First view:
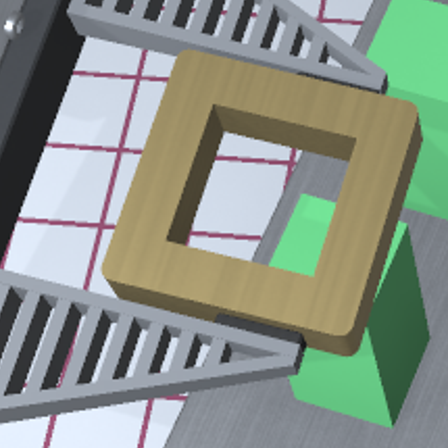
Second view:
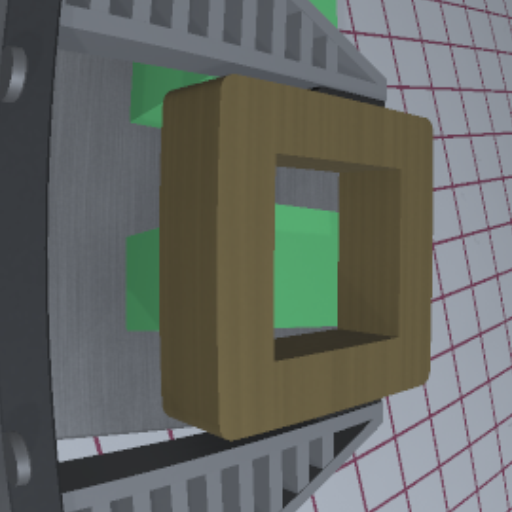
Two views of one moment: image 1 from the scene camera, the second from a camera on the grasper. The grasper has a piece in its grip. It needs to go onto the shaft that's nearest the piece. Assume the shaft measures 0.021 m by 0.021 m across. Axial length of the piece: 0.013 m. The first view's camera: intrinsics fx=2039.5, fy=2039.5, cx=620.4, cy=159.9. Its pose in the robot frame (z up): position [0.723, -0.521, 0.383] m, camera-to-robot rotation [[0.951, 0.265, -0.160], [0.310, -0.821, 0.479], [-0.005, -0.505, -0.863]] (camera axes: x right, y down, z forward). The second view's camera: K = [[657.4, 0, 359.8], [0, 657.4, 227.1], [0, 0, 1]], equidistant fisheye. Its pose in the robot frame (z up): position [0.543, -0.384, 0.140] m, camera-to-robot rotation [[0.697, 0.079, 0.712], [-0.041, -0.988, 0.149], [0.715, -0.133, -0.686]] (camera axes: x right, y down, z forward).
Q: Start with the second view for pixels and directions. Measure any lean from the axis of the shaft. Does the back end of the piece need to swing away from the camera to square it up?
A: No
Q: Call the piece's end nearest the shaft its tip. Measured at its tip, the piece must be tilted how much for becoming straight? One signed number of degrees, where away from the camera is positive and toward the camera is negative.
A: +3°
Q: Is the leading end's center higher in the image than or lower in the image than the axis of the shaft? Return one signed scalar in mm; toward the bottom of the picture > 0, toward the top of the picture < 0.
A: -2.8
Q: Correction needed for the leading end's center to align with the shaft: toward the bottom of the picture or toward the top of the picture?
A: Down
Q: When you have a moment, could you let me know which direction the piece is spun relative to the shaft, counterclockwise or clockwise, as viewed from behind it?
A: Counterclockwise
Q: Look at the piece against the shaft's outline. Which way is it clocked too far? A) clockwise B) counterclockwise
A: B
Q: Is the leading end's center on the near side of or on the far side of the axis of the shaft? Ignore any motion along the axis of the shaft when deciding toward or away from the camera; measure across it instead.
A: Near side
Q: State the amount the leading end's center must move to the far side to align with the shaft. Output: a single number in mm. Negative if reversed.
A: 10.9
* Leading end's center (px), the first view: (272, 214)
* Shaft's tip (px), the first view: (333, 256)
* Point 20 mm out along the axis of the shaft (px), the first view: (318, 202)
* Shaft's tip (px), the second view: (303, 266)
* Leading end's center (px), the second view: (280, 252)
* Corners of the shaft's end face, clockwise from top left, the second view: (253, 201), (343, 212), (348, 325), (256, 328)
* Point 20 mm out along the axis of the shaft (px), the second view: (389, 254)
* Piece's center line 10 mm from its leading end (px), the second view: (328, 254)
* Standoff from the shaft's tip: 7.7 mm
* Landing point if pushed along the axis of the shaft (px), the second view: (251, 257)
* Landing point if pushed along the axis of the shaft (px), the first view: (278, 234)
